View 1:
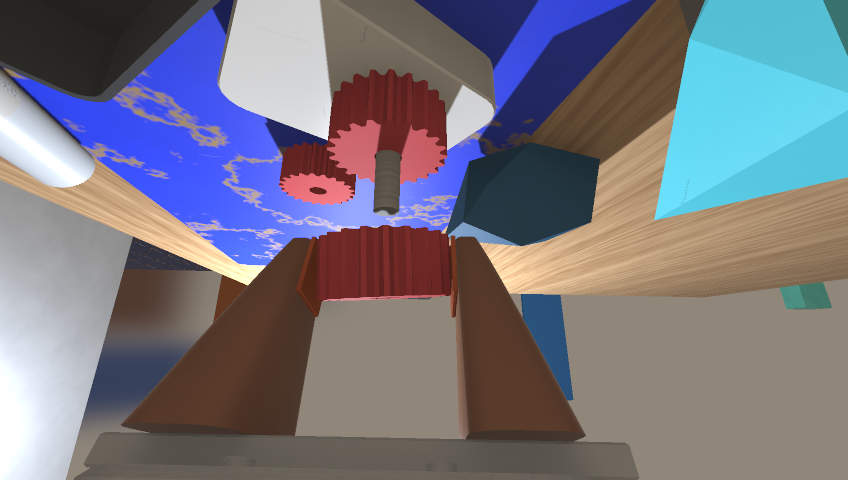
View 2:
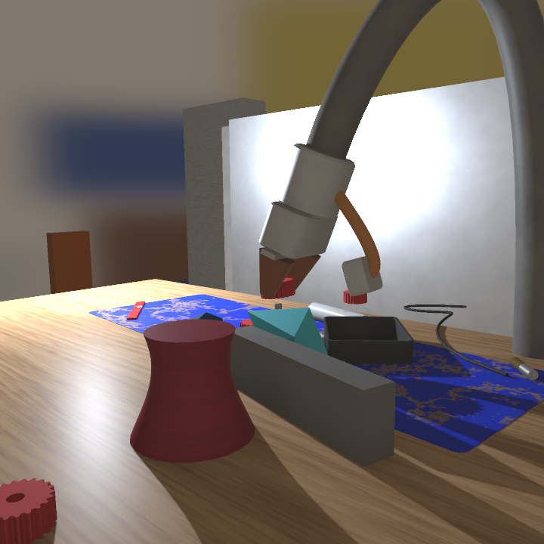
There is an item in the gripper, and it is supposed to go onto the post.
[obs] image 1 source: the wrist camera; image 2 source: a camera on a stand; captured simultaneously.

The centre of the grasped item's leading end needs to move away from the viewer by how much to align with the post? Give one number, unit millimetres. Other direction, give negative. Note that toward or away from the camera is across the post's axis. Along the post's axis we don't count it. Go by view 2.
0.2
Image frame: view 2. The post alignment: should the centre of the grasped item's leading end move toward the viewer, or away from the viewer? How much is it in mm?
Away, 0.2 mm
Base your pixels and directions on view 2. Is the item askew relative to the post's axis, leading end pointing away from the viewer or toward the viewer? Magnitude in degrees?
Toward, 1 deg
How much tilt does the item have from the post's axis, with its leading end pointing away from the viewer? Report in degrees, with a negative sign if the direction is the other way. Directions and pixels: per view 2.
-1
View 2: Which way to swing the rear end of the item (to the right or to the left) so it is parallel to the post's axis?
Right
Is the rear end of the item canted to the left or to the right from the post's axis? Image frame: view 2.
Left
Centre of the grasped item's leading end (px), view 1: [385, 240]
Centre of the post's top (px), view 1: [386, 211]
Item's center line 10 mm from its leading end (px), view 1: [385, 271]
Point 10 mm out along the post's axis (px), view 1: [385, 240]
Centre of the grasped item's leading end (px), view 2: [278, 295]
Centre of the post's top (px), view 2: [278, 303]
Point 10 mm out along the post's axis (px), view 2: [278, 295]
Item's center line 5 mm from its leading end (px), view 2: [277, 291]
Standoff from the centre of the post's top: 10.1 mm
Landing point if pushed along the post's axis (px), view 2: [278, 304]
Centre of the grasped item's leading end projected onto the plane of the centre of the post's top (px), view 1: [386, 211]
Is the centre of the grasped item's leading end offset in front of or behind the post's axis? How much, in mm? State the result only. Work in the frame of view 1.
In front, 0.4 mm
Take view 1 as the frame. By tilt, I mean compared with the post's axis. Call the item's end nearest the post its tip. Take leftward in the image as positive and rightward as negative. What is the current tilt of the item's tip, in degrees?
3°
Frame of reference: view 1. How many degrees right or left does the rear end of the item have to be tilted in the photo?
3° left.
